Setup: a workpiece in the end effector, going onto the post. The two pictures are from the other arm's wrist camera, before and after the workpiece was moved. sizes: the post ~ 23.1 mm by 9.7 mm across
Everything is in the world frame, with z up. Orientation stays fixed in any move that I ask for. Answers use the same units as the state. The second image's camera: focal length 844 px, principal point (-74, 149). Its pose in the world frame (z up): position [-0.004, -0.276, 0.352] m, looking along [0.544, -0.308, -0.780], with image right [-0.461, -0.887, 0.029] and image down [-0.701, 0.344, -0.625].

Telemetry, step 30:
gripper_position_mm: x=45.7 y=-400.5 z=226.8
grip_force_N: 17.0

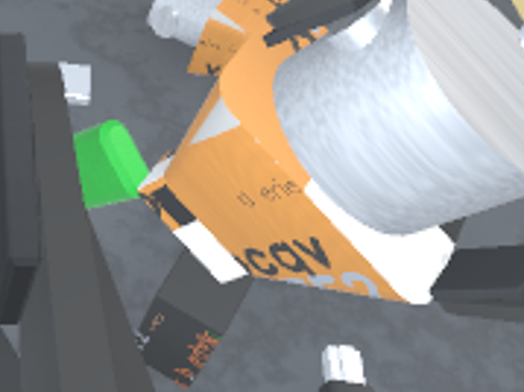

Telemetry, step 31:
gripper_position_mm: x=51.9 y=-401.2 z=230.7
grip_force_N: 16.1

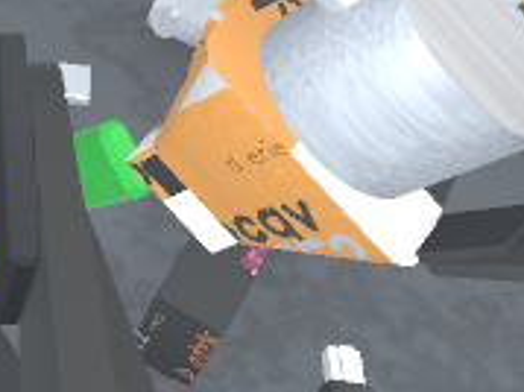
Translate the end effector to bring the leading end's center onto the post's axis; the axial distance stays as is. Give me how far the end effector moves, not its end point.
x=8.8 y=-7.3 z=4.9
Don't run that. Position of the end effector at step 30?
x=45.7 y=-400.5 z=226.8
